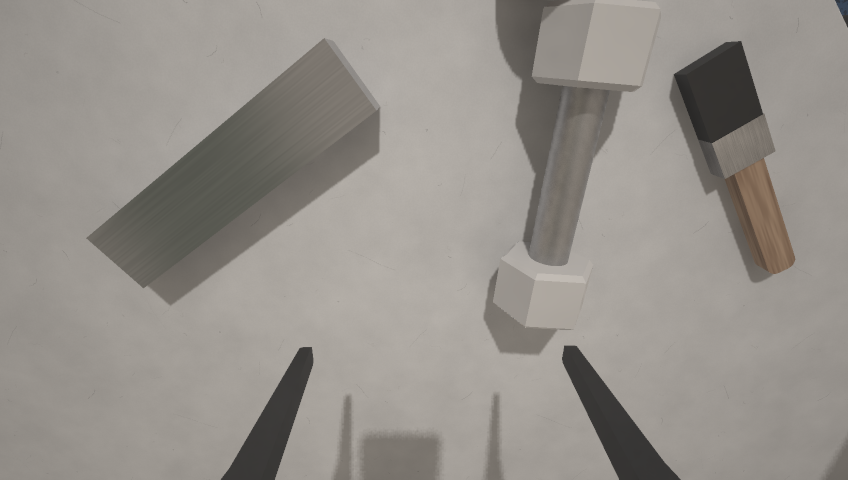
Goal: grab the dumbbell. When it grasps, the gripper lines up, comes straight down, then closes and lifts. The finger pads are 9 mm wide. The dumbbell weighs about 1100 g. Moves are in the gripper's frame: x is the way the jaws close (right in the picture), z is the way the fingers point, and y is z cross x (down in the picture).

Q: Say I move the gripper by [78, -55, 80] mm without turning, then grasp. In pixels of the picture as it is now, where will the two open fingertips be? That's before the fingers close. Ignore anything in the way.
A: [475, 180] and [666, 180]

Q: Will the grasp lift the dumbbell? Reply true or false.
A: false

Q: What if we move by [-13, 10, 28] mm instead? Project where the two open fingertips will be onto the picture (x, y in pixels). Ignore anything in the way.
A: [301, 334] and [515, 333]

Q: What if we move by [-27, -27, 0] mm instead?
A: [239, 299] and [507, 298]
